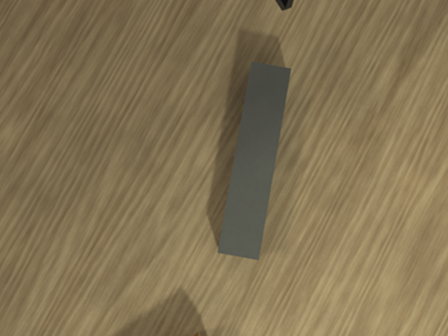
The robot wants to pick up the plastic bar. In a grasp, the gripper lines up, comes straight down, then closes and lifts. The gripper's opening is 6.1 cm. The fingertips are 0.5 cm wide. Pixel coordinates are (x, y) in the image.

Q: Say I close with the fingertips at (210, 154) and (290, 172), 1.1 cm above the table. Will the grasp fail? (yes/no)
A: no
